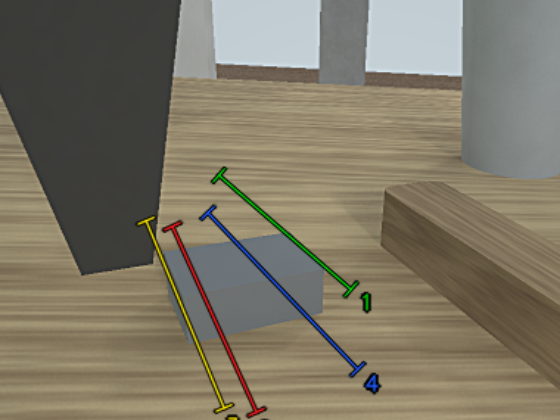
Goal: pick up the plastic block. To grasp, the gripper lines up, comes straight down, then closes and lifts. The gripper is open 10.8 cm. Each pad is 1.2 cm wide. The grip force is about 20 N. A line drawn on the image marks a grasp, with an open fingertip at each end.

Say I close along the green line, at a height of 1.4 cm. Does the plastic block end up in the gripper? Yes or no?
No
